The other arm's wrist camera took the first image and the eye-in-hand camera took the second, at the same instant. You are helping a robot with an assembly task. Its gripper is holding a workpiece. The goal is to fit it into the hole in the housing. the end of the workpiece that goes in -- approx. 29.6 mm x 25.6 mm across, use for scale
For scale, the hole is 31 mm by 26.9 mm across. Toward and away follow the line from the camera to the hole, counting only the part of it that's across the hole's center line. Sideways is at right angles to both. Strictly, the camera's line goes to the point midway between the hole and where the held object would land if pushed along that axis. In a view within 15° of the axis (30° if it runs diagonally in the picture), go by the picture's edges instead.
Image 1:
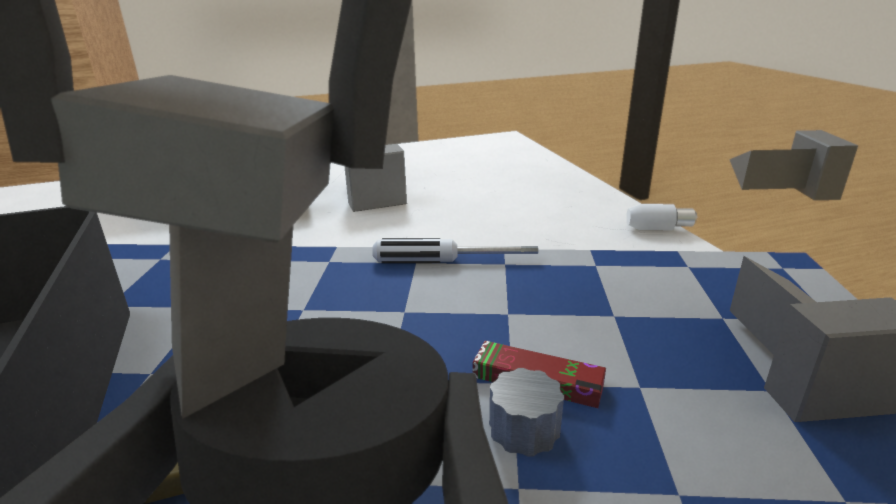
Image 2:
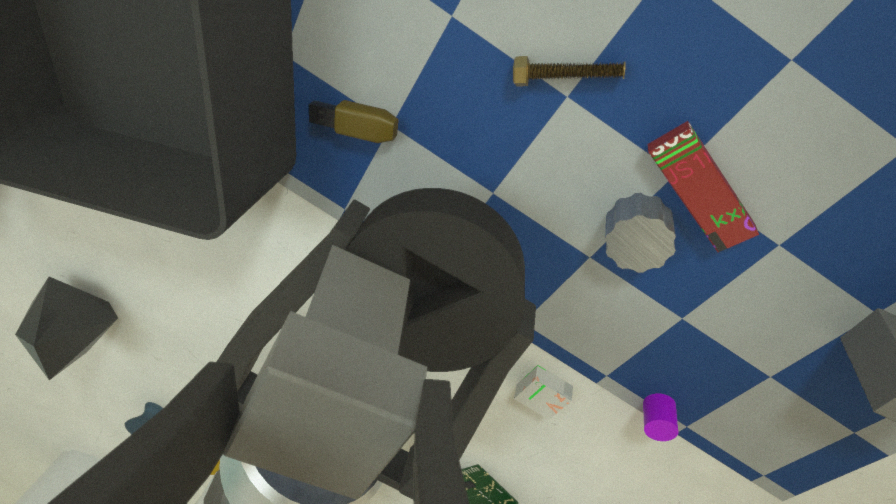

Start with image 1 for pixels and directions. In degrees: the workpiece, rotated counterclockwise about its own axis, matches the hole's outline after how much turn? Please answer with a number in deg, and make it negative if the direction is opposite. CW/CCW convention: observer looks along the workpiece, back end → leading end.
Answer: -1.5
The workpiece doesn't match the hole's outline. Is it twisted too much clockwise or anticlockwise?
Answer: anticlockwise
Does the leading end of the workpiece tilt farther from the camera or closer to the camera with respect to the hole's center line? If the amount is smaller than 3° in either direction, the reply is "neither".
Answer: farther
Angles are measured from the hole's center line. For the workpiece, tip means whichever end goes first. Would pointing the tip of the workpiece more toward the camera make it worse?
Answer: No
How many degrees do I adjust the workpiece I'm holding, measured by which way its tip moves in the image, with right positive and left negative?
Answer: 5.3°
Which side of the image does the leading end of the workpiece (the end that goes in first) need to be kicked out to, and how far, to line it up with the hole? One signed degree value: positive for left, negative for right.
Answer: -5.3°
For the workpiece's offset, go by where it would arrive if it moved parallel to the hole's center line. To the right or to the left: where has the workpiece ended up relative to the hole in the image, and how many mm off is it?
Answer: To the left, 24.5 mm
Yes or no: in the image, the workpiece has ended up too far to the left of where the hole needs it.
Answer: Yes
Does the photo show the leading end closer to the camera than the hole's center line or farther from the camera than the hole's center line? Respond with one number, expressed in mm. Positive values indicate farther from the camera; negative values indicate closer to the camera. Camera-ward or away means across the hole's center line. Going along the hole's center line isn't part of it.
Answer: -0.4
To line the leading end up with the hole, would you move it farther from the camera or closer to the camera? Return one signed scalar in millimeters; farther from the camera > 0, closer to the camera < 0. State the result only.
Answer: 0.4
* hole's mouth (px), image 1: [315, 365]
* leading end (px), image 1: [214, 373]
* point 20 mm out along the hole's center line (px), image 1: [312, 296]
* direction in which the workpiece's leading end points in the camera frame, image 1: [-0.17, 0.91, 0.38]
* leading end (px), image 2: [362, 279]
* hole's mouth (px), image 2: [430, 289]
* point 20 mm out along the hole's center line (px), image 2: [421, 322]
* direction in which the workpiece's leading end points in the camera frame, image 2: [0.05, -0.58, 0.81]
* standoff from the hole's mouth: 1.4 mm
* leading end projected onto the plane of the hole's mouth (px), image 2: [363, 277]
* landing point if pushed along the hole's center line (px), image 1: [215, 379]
